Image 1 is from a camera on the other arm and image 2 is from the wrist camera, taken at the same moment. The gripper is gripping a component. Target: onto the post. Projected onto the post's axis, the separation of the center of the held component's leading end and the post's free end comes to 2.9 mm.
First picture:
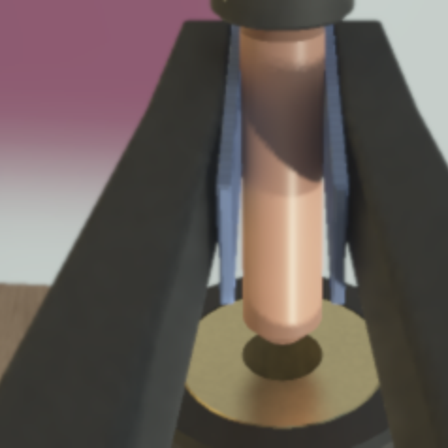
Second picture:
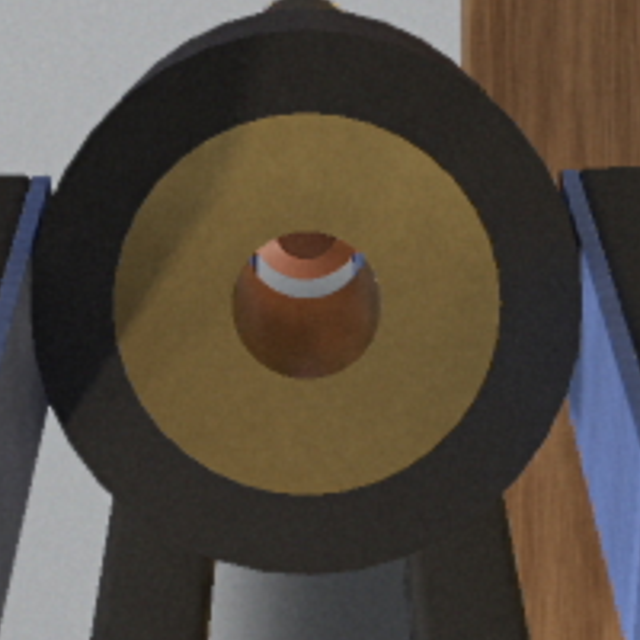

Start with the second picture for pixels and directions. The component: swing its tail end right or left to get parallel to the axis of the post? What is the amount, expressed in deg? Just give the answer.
0 degrees
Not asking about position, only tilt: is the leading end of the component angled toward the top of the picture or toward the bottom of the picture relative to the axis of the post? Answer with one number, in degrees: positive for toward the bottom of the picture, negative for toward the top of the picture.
1
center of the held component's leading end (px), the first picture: (282, 353)
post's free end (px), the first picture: (282, 331)
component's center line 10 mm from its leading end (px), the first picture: (282, 429)
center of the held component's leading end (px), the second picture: (306, 236)
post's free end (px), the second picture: (305, 228)
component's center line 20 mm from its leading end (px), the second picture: (306, 299)
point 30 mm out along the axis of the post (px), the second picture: (308, 338)
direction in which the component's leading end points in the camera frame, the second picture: [-0.01, -0.08, 1.00]
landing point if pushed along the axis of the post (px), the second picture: (305, 228)
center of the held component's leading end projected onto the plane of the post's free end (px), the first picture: (282, 331)
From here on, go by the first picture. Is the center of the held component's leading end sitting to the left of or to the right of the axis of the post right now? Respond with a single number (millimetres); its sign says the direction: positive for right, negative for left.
0.0
